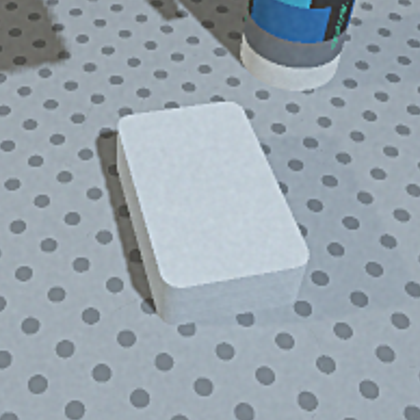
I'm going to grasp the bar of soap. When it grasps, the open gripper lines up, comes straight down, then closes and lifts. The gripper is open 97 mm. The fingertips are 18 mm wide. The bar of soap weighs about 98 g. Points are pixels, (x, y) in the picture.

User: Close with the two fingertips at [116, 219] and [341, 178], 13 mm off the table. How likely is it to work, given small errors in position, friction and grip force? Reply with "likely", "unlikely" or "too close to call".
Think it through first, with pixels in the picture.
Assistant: Way in: clear.
The fingers overlap it by 12 mm from their tips.
Width at the pads: 55 mm
Once gripped, the pads press on it head-on.
Weight: about 98 g
Center of mass: [203, 204], 0 mm horizontally from the middle of where it's gripped
The pads can hold that.
Answer: likely
